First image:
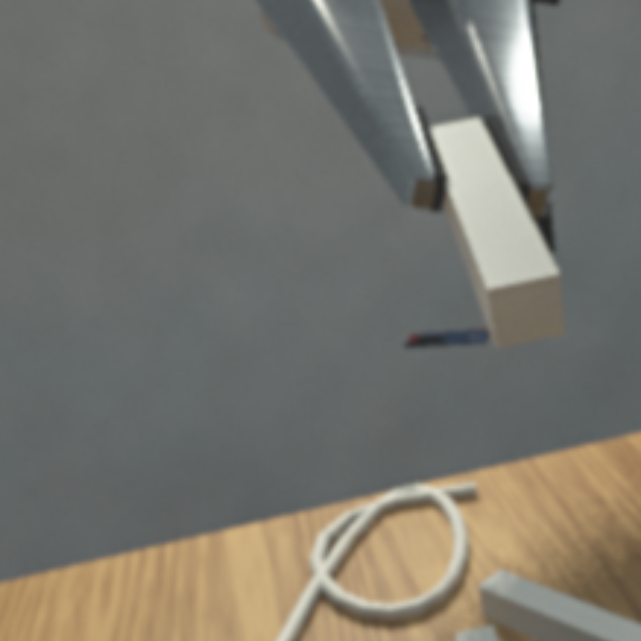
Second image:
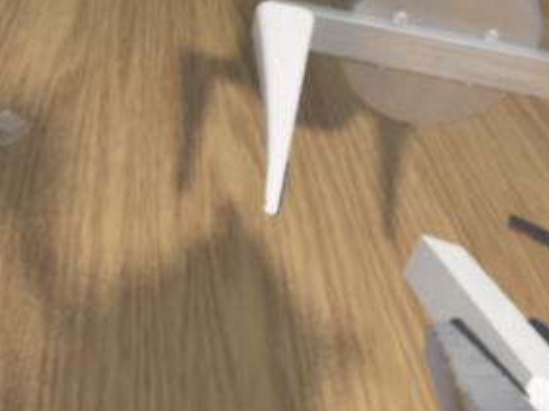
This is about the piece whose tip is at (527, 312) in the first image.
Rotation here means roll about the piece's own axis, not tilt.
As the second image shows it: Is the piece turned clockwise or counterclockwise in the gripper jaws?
clockwise
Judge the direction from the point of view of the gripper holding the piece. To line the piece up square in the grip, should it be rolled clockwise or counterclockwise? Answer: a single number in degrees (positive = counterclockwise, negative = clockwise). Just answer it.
18
